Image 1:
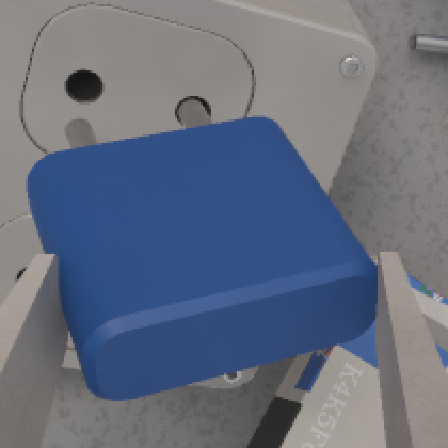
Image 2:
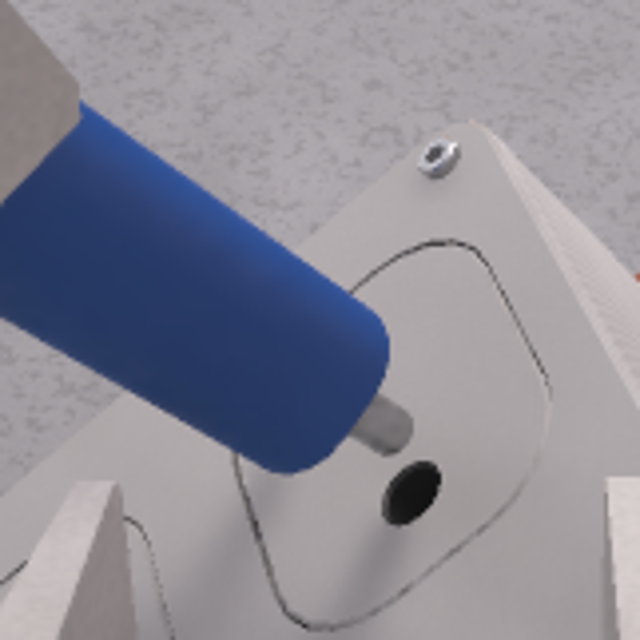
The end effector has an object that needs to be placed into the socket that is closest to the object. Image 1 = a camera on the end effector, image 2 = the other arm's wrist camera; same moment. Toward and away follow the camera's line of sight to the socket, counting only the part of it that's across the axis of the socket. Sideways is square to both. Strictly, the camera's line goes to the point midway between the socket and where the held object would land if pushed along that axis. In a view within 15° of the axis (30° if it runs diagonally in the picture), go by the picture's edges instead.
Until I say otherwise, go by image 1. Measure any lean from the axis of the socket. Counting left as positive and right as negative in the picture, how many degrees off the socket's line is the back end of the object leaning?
-12°
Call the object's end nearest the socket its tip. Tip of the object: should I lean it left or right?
Right.
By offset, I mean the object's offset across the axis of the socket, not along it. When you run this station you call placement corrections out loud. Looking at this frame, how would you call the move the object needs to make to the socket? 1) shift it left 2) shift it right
2
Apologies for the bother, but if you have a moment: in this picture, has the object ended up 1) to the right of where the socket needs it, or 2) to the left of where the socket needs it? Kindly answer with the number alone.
2
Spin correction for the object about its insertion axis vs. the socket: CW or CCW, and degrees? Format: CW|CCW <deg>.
CW 19
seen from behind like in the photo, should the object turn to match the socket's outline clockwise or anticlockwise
clockwise
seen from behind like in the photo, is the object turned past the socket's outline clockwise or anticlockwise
anticlockwise
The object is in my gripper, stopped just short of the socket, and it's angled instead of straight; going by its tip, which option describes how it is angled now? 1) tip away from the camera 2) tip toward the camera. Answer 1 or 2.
2
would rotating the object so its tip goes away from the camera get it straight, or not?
yes
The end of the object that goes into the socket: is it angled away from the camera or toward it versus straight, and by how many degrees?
Toward the camera, 5°
